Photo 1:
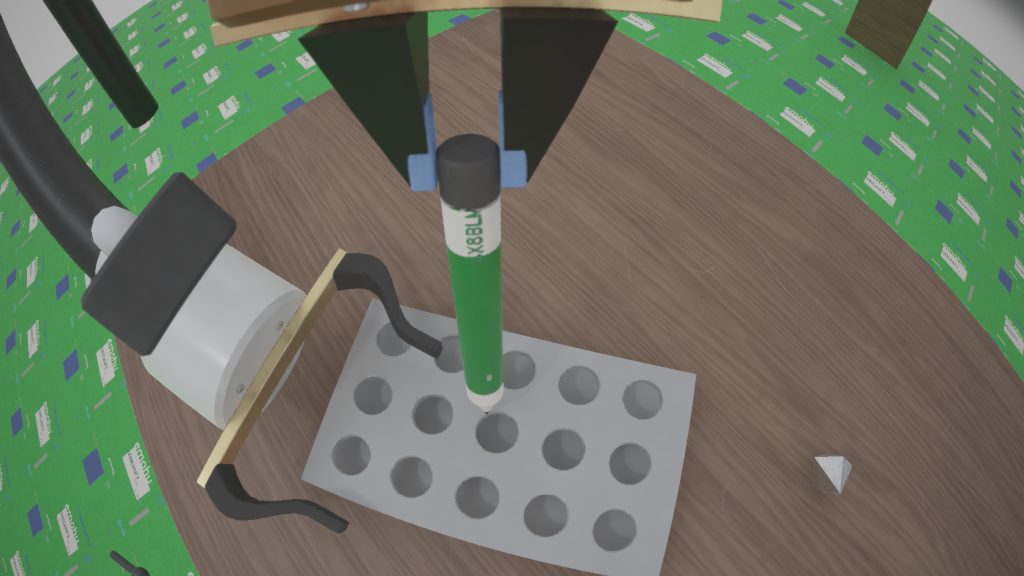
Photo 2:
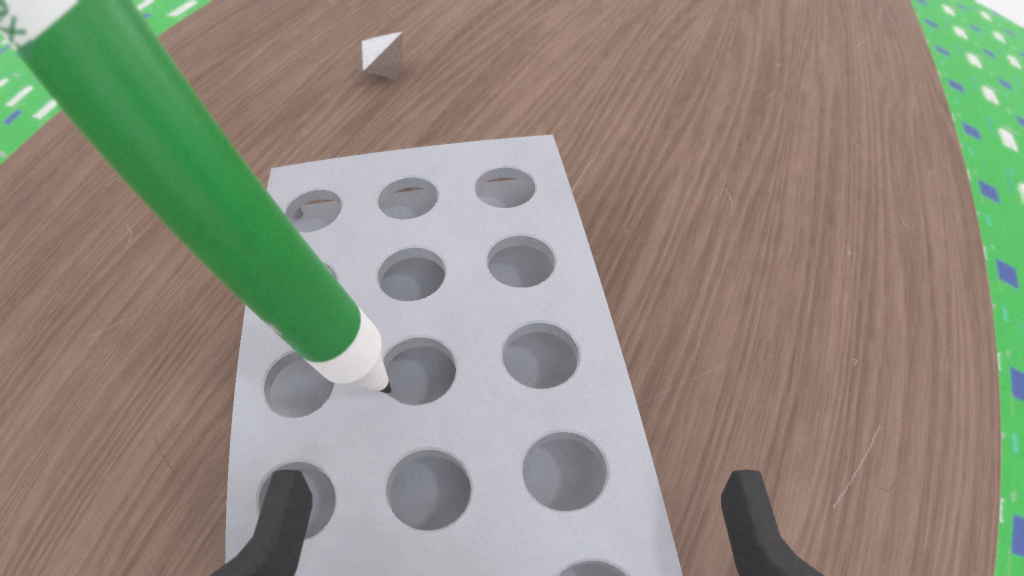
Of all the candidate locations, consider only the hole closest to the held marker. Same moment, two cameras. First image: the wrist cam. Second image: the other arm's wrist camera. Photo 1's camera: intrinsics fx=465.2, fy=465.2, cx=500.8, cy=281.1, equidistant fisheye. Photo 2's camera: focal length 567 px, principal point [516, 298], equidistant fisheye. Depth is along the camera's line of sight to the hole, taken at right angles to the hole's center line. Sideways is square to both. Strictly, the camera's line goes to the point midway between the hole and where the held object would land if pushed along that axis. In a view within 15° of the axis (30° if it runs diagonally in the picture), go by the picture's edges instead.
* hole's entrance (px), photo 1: [496, 432]
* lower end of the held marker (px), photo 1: [486, 412]
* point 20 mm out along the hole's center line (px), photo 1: [494, 424]
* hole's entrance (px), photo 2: [417, 368]
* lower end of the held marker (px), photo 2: [388, 390]
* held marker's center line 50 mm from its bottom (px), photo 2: [287, 286]
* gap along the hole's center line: 2.7 mm
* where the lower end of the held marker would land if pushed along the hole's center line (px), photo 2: [390, 395]
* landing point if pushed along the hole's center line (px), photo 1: [487, 413]
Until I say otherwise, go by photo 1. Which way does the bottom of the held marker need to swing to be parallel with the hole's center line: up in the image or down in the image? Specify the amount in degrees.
up, 13.2 degrees
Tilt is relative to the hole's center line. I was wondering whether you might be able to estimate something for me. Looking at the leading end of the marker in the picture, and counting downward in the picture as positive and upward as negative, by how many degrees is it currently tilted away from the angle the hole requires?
+13.2°
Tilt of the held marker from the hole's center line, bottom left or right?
left
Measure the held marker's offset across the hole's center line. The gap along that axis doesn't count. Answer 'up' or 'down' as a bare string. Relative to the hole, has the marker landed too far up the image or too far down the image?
up
